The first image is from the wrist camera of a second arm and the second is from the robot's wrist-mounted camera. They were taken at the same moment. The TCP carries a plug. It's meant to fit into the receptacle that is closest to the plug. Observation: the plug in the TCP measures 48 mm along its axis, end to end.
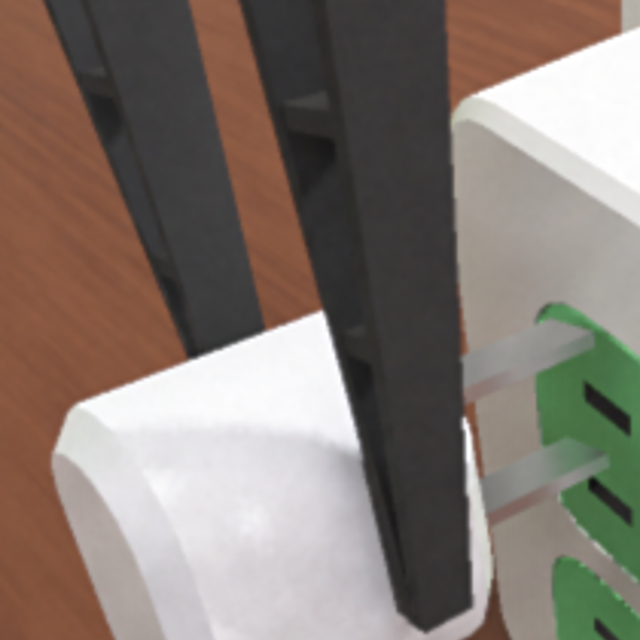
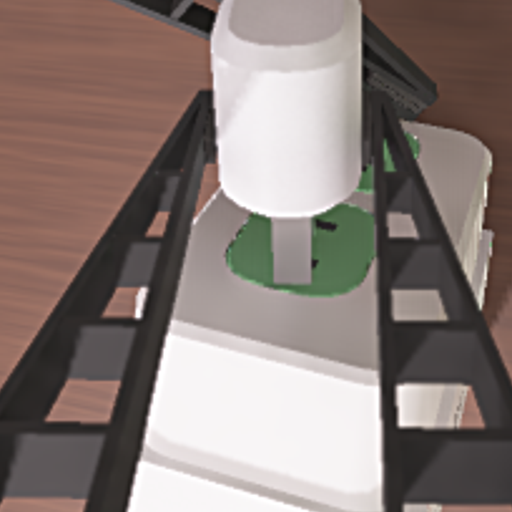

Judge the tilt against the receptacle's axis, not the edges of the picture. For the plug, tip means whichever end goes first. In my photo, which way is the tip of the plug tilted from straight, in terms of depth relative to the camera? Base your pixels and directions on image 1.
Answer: Away from the camera
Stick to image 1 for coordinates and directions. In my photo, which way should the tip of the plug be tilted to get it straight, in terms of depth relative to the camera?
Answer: Toward the camera
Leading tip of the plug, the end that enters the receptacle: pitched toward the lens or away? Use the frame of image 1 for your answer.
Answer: Away
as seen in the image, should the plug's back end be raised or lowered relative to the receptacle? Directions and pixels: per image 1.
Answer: it should be lowered.
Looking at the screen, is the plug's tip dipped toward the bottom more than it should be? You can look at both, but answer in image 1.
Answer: Yes
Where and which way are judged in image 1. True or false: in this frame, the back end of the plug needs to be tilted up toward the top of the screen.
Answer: False
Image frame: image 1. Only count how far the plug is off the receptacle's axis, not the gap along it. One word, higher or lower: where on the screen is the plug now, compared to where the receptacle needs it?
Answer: higher
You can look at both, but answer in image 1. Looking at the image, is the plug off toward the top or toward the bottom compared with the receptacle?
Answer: It's off toward the top of the image.
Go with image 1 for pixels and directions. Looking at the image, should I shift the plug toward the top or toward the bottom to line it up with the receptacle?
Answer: Shift it toward the bottom of the image.
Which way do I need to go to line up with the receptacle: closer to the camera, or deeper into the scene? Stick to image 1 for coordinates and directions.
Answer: Deeper into the scene.
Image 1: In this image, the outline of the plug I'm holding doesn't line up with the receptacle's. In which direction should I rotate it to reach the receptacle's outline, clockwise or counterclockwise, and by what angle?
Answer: Clockwise, 15°.
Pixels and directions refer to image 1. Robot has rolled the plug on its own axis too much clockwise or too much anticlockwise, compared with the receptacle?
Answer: anticlockwise
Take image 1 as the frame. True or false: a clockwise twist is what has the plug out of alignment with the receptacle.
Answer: False
